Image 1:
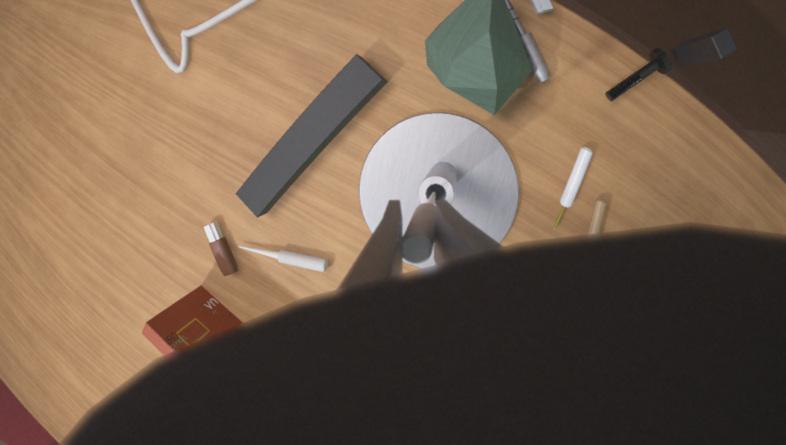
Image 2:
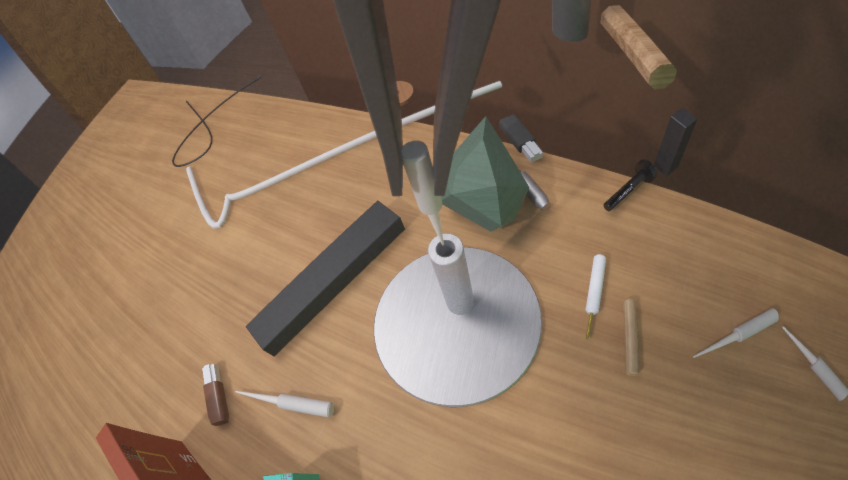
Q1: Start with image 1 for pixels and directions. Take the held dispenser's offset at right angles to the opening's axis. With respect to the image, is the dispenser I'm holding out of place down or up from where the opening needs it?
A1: up
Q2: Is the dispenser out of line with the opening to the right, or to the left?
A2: left
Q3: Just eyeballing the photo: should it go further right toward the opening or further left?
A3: It should go further right.
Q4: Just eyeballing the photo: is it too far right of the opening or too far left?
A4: It's too far left.
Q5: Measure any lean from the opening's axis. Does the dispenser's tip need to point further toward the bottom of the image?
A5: Yes
